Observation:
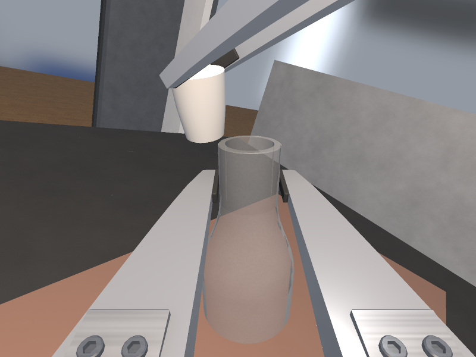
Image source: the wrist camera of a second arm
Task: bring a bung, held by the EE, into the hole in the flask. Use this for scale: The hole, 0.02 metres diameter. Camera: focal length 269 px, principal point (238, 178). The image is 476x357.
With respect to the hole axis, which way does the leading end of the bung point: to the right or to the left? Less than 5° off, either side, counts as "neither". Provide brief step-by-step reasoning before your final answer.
Leading end at (205, 133)
20 mm back along its center line: (198, 85)
If it were straight, that would be at (202, 82)
The difference has a component of 3.3 px to the left
At about 2.65 px/mm, that's 3.3 / 2.65 = 1.2 mm
Its rear end leans asin(1.2 / 20) = 3° that way, so its leading end points to the right
So: neither
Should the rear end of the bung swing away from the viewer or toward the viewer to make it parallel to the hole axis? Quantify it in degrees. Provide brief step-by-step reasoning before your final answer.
If it were straight, the bung would be seen about 76° from end-on
It's seen about 65° from end-on
Its rear end leans 76 - 65 = 11° toward the viewer, so its leading end points away from the viewer
So: Away, 11°
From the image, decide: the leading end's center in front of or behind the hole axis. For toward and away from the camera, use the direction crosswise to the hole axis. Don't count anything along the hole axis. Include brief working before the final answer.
Leading end at (205, 133), hole at (249, 143)
Gap along the axis ≈ 2.8 mm
Pushed straight in, it lands at (205, 140)
Its miss has a component of 3.5 px away from the viewer
Scale that way ≈ 0.66 px/mm
Offset = 3.5 / 0.66 = 5.3 mm
So: Behind
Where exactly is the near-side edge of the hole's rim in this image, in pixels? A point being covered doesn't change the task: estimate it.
(251, 150)
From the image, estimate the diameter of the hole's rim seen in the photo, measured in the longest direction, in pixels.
49 px
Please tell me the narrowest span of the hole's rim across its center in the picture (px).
14 px
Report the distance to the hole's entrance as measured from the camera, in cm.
11.0 cm
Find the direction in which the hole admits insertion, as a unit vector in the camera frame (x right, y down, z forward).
[0.00, 0.92, 0.40]
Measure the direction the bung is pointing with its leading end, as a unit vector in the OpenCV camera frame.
[0.05, 0.81, 0.58]
